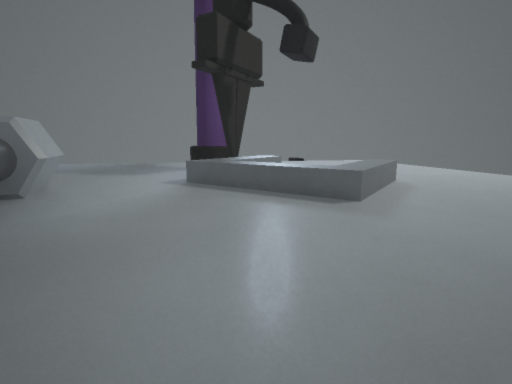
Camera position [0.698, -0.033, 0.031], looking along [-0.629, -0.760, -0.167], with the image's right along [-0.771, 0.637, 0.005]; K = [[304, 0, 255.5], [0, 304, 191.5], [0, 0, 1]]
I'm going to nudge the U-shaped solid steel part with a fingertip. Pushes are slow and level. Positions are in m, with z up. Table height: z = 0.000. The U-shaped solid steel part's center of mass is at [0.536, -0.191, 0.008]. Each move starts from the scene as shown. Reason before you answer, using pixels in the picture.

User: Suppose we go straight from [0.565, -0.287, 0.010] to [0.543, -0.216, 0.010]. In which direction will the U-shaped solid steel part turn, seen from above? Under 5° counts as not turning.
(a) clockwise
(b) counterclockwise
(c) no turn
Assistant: Center of mass: [288, 172]
Path: [191, 163] to [259, 168]
The line of the push goes through the center of mass.
That leaves almost no lever to turn it.
Answer: c

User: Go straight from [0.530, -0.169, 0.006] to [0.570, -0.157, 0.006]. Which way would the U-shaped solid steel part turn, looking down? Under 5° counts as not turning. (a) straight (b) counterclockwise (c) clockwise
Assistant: Center of mass: [288, 172]
Path: [316, 176] to [289, 183]
Looking along the push, its line passes 0.023 m left of the center of mass.
Pushing on the left turns it clockwise.
Answer: c

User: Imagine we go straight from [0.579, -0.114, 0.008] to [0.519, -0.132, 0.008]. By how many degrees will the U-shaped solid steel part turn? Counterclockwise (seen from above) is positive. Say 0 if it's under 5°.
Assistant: Center of mass: [288, 172]
Path: [342, 191] to [374, 177]
Looking along the push, its line passes 0.061 m right of the center of mass.
Pushing on the right turns it counterclockwise.
Answer: 23
